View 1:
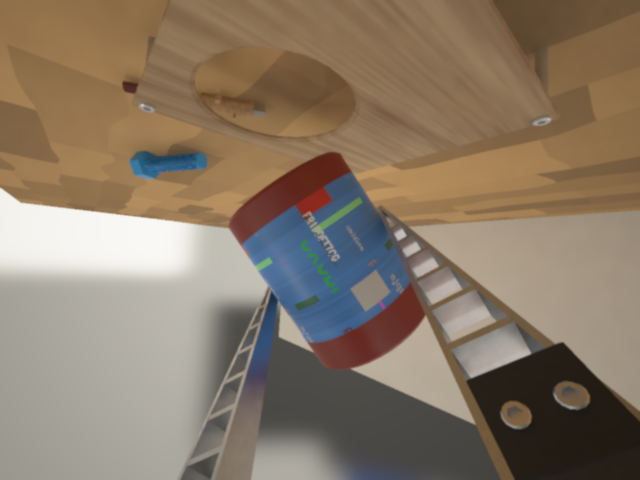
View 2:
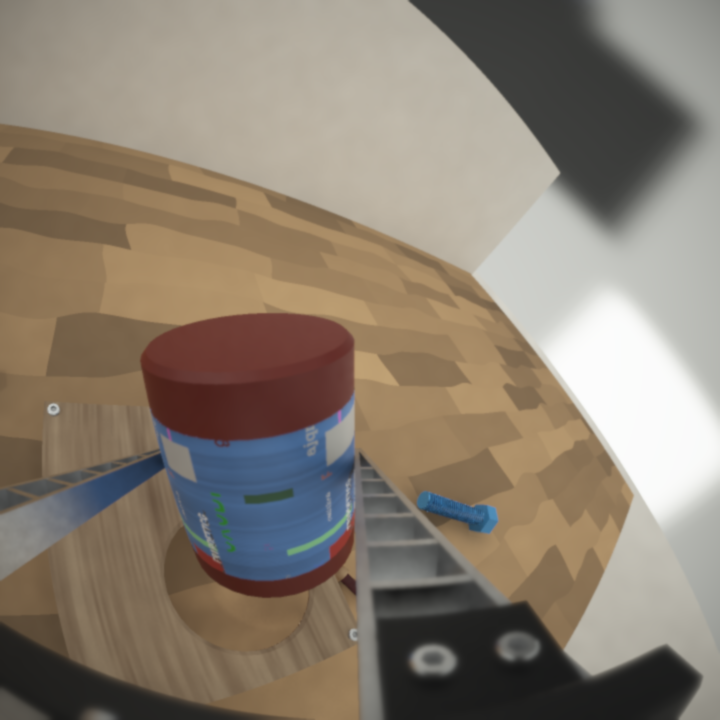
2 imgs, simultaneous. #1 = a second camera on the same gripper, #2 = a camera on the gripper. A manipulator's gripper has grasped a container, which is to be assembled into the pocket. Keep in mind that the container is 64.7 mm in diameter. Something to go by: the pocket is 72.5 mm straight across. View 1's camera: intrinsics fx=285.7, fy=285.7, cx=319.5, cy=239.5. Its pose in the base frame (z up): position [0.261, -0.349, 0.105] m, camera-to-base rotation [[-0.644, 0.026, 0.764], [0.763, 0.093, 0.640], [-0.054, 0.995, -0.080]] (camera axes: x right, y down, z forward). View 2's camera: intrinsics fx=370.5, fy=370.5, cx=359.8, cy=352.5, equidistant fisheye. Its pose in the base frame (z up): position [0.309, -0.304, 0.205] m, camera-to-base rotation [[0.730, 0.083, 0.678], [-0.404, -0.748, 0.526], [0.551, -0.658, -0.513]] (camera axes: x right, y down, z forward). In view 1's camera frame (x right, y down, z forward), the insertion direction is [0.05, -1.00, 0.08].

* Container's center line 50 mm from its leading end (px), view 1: (339, 272)
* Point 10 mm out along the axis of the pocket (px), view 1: (276, 128)
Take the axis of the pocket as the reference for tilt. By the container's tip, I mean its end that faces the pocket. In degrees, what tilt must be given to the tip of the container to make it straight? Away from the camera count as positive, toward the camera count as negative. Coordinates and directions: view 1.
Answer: +2°
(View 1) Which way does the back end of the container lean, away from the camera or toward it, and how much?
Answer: Away from the camera, 2 degrees.
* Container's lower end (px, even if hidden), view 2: (273, 535)
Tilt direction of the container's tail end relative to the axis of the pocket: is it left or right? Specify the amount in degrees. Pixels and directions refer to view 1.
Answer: Right, 38°
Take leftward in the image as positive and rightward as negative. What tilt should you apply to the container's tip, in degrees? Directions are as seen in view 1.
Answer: -38°
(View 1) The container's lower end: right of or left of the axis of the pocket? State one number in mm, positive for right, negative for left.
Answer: 5.2
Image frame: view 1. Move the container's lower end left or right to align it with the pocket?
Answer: Left
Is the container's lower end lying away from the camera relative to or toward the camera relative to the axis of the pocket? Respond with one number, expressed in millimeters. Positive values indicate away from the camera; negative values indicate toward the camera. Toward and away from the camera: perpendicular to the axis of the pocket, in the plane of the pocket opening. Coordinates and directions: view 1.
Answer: 9.0
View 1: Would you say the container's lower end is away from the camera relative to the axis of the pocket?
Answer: Yes
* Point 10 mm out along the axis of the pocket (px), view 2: (248, 572)
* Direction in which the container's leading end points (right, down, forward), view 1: [-0.55, -0.83, -0.06]
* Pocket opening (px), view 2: (241, 576)
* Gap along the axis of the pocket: 36.2 mm
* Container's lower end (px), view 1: (283, 189)
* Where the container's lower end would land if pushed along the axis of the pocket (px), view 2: (244, 557)
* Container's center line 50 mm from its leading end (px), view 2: (256, 430)
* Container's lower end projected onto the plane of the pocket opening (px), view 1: (288, 118)
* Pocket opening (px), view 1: (278, 107)
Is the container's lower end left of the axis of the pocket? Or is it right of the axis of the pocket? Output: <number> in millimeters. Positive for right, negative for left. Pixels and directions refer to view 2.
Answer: 0.1
